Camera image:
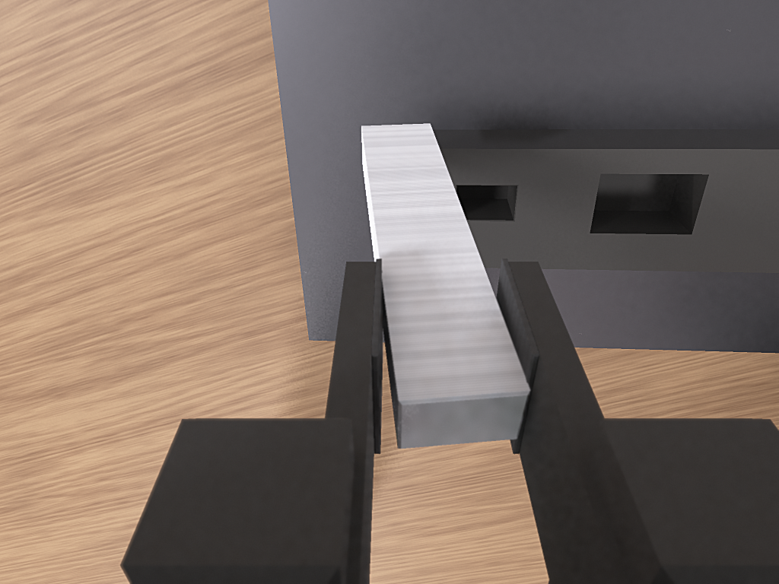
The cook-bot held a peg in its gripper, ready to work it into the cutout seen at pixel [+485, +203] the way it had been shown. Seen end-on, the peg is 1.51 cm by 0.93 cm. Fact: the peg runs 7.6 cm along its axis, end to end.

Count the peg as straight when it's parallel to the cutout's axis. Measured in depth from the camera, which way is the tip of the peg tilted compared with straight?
Toward the camera

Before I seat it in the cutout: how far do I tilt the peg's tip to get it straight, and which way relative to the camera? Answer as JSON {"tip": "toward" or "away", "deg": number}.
{"tip": "away", "deg": 11}

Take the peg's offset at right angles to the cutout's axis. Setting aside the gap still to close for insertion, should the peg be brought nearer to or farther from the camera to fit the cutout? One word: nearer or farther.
farther

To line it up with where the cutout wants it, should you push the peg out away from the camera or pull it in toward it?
Push out

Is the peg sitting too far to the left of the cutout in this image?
Yes

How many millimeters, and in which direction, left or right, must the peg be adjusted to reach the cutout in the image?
21.3 mm, right

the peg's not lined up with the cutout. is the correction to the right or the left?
to the right

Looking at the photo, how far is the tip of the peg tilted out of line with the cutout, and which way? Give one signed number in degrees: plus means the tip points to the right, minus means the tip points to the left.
-9°

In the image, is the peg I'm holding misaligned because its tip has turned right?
No

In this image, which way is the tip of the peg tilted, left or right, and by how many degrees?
Left, 9 degrees
